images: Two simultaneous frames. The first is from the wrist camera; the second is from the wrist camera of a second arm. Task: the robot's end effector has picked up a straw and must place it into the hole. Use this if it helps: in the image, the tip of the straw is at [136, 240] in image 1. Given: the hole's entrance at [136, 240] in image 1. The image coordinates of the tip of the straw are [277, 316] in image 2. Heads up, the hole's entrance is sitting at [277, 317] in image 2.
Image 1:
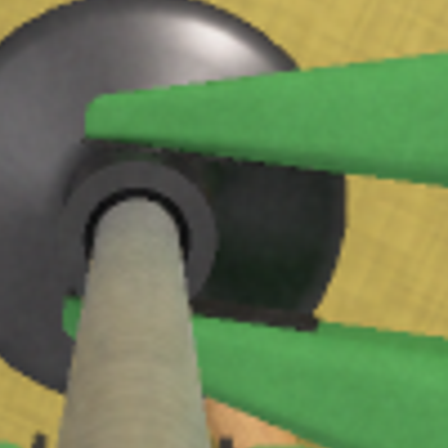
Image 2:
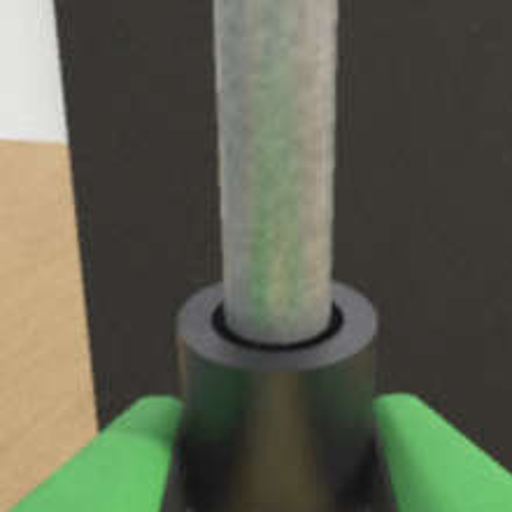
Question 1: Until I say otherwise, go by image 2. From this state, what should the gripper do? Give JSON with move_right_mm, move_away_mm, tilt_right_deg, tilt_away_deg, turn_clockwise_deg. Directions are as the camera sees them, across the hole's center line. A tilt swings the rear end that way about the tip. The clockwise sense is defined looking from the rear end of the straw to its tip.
{"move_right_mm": 0.0, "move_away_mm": 0.0, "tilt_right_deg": 0, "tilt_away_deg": 0, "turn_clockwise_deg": 0}
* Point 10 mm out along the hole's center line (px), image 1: [136, 251]
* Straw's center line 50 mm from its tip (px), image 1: [135, 308]
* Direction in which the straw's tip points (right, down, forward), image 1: [-0.02, -0.15, 0.99]
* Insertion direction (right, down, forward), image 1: [-0.02, -0.15, 0.99]
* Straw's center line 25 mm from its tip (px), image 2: [276, 78]
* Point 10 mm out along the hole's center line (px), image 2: [277, 230]
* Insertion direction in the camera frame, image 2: [-0.01, 0.88, 0.47]
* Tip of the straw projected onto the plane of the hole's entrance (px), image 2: [277, 317]
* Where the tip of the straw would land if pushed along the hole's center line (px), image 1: [136, 240]
